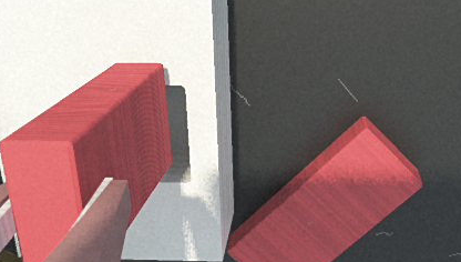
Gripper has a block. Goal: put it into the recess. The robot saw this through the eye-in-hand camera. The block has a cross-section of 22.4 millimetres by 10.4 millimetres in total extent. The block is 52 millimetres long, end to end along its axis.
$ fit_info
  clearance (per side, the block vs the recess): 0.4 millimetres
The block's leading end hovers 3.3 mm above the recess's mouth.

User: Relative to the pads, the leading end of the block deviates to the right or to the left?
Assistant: Right
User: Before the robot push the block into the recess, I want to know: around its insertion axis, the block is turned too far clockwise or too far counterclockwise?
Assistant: Too far counterclockwise
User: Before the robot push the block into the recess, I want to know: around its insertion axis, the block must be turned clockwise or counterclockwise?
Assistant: Clockwise
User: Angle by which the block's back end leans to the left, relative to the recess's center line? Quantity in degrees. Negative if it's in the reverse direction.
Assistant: 2
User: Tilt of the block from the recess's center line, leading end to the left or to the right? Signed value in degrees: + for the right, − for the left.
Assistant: 2
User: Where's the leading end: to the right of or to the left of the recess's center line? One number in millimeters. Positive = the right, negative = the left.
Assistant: -2.8
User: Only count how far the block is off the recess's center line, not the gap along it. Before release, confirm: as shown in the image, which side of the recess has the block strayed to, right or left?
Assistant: Left
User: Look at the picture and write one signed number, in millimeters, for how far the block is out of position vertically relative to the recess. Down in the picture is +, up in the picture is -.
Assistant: -6.1 mm
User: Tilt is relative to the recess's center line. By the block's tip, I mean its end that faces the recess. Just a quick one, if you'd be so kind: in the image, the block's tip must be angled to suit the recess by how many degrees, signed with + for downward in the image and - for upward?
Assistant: -3°
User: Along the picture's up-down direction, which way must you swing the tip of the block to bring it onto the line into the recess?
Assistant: Upward
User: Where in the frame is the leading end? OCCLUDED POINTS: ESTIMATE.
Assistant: (144, 114)
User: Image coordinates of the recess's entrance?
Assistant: (163, 135)
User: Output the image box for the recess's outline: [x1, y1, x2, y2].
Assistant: [133, 84, 191, 183]
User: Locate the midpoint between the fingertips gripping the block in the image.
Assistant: (73, 189)
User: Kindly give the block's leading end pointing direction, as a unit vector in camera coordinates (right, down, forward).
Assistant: [0.04, -0.41, 0.91]
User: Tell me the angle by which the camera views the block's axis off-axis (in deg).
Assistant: 23 degrees
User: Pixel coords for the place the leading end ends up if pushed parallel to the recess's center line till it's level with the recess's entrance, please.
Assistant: (148, 109)
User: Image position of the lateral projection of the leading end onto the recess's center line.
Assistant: (160, 140)
